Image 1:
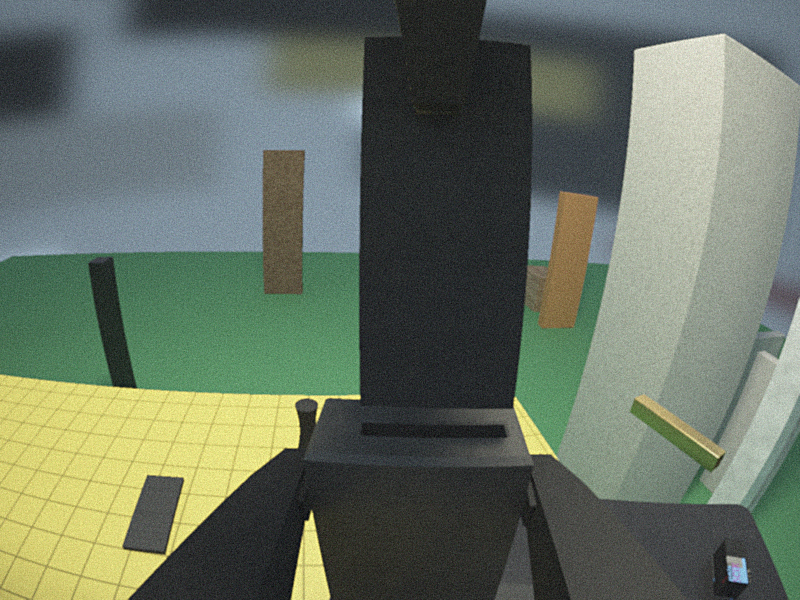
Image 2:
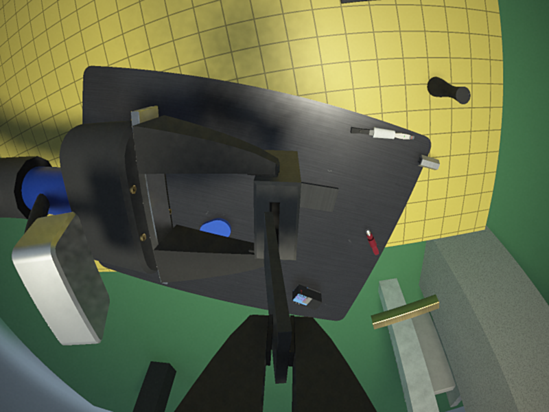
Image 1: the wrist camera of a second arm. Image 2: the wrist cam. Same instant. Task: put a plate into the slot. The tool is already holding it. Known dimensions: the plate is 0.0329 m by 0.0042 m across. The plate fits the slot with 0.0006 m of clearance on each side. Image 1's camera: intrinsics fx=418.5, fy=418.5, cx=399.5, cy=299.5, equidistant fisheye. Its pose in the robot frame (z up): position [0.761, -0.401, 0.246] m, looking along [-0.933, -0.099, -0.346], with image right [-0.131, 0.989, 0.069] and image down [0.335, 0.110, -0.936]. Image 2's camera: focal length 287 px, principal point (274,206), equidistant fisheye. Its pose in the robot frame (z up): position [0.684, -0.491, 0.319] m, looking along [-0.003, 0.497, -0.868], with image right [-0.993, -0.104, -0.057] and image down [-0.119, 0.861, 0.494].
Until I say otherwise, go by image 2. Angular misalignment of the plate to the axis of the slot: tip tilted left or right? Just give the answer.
left
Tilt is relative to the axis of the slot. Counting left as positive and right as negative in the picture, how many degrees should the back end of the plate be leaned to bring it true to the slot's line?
7°
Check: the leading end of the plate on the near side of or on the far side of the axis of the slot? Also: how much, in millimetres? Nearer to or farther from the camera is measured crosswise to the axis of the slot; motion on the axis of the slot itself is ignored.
0.3 mm to the far side
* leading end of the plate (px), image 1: (436,404)
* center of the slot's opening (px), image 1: (434,429)
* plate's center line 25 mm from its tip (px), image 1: (442,290)
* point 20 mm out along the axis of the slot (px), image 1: (438,353)
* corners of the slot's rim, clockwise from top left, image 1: (362,420), (504,422), (508,436), (359,433)
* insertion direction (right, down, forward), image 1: [-0.01, 0.94, 0.33]
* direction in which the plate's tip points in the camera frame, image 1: [-0.02, 0.98, 0.21]
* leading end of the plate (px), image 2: (267,238)
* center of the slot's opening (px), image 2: (274,230)
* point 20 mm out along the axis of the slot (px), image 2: (272,250)
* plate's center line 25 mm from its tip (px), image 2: (271,268)
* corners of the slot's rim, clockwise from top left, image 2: (269,202), (279,203), (278,255), (268,254)
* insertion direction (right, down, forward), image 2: [0.04, -0.44, 0.90]
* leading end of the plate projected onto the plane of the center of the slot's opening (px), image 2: (268,230)
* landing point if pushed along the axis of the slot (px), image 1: (434,436)
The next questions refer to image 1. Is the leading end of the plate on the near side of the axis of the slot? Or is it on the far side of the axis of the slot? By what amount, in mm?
2.9 mm to the near side
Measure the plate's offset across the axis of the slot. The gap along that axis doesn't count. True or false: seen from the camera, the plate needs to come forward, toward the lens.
False
